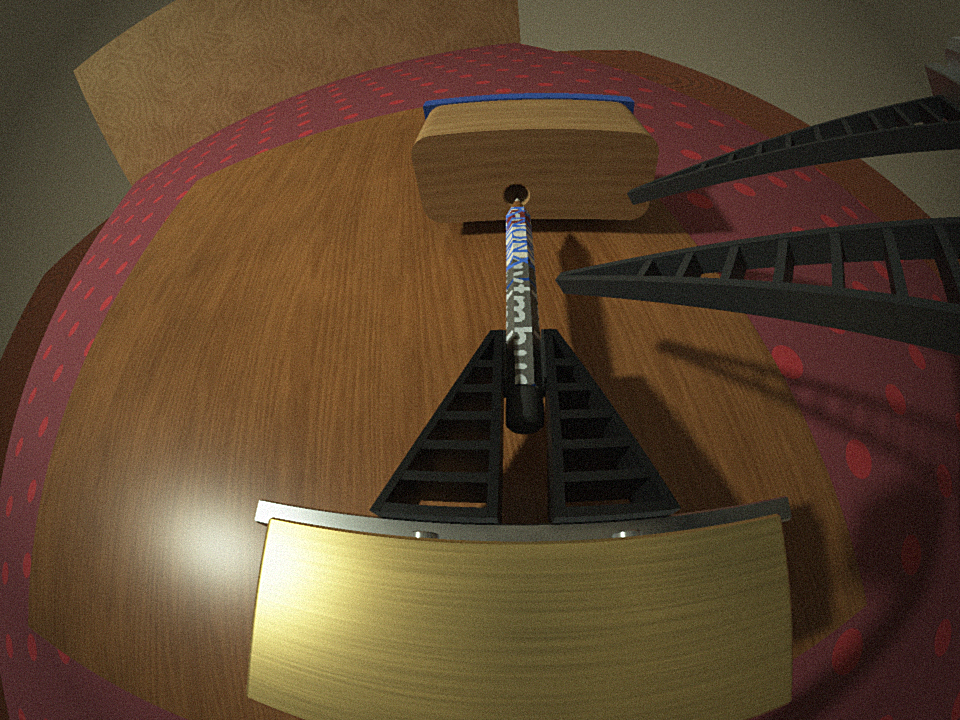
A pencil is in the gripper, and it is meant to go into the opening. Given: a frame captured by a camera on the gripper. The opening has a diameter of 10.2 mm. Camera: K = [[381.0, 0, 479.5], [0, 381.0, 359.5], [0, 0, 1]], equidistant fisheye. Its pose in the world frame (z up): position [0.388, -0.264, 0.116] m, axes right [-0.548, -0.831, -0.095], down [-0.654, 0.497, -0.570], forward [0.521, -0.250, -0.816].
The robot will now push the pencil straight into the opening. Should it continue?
Yes. It's lined up and straight, so guide it straight in.
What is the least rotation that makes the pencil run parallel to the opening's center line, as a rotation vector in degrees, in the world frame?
[0, 0, 0]
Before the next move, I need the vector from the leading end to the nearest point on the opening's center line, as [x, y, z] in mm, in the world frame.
[0.2, 0.2, -0.2]
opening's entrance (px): [516, 195]
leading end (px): [517, 199]
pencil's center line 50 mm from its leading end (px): [521, 282]
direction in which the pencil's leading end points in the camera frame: [0.05, -0.82, 0.57]
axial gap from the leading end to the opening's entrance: 3.6 mm
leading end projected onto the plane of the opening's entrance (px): [517, 195]
